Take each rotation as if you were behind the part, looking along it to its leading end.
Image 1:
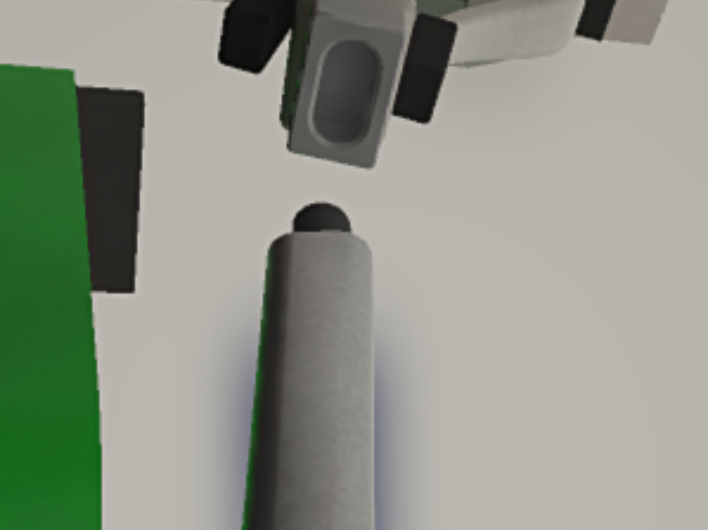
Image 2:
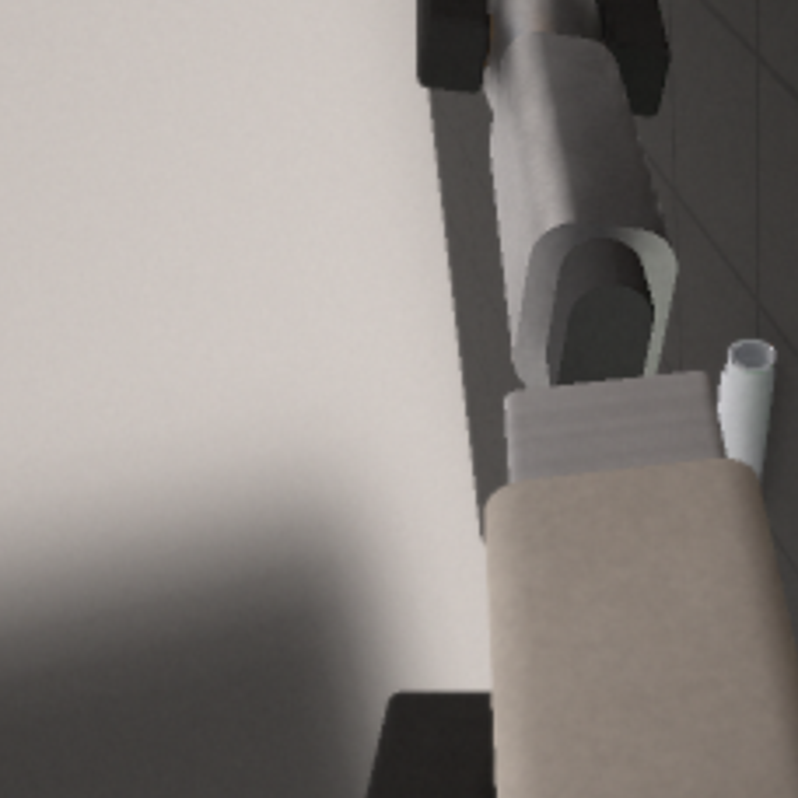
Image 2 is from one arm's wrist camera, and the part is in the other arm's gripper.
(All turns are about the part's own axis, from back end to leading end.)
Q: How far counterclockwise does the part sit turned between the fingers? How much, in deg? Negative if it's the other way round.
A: 0
